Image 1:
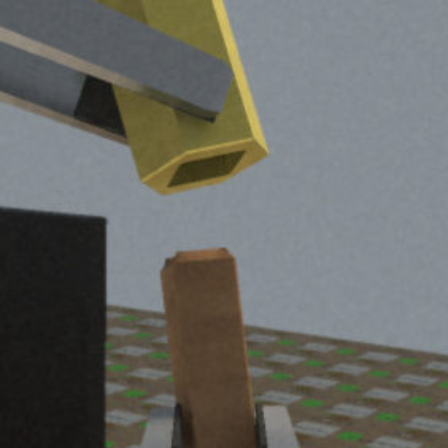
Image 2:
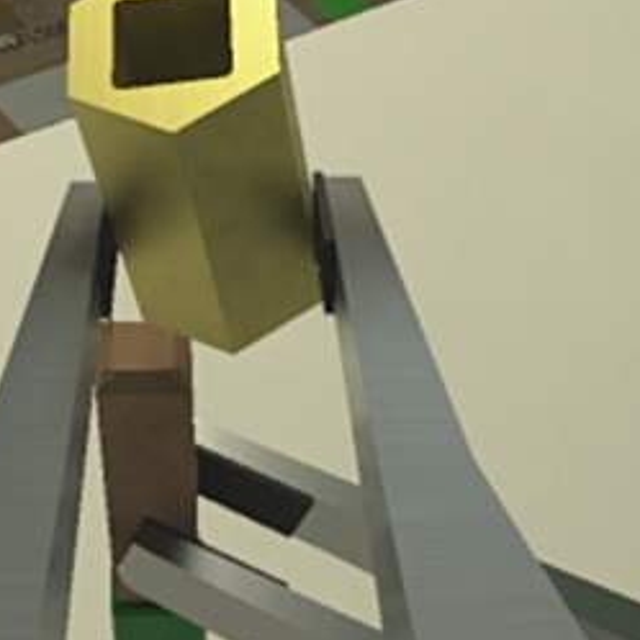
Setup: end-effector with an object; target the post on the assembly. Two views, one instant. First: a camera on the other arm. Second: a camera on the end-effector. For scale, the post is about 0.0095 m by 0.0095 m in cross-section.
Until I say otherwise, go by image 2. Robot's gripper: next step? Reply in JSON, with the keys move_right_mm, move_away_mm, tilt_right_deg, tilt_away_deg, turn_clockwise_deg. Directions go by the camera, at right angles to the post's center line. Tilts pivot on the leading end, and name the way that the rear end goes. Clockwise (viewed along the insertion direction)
{"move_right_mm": -8.8, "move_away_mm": -0.3, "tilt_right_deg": 8, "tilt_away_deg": 8, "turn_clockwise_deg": 0}
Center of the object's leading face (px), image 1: (205, 169)
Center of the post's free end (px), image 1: (195, 253)
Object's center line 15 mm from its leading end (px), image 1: (176, 70)
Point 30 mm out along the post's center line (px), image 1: (171, 51)
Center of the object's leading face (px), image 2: (230, 269)
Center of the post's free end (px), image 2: (142, 345)
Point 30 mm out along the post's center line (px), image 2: (128, 125)
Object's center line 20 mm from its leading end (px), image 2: (198, 140)
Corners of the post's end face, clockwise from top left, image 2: (104, 316), (182, 315), (182, 376), (102, 377)
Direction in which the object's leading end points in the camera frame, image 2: [0.18, 0.59, 0.79]
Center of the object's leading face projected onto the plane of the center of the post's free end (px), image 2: (231, 340)
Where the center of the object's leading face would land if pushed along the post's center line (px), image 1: (214, 242)
